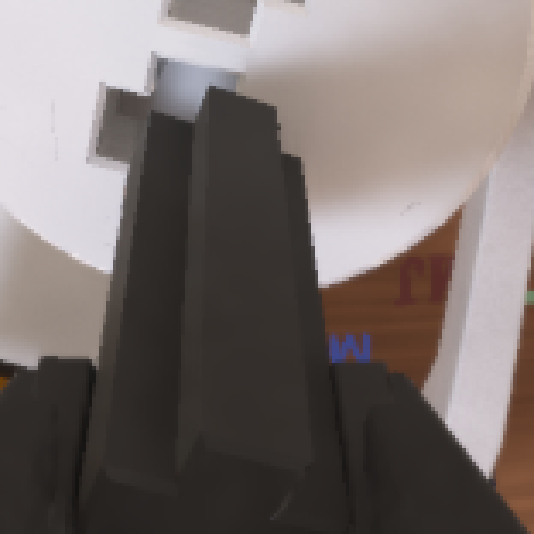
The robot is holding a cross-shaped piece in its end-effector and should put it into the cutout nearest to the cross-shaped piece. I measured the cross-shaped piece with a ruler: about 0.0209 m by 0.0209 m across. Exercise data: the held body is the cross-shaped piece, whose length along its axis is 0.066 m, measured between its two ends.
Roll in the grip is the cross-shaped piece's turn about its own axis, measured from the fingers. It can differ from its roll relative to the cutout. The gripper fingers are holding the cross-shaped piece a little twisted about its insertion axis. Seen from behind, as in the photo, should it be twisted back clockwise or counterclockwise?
Counterclockwise
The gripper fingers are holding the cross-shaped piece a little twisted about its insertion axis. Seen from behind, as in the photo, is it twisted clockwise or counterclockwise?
Clockwise
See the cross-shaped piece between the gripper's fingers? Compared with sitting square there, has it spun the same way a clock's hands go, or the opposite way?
It has spun the same way as a clock's hands, by 19°.
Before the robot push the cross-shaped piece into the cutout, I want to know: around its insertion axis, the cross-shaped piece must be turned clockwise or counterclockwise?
Counterclockwise
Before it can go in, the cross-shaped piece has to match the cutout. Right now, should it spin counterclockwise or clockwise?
counterclockwise
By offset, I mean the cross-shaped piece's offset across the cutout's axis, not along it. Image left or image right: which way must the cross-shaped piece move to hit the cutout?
Image left
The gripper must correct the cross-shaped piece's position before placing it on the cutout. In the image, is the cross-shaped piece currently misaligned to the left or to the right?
To the right
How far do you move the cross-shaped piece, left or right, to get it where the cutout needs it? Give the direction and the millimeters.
4.9 mm left
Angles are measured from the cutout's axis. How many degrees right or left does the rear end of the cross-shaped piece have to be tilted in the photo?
7° left.
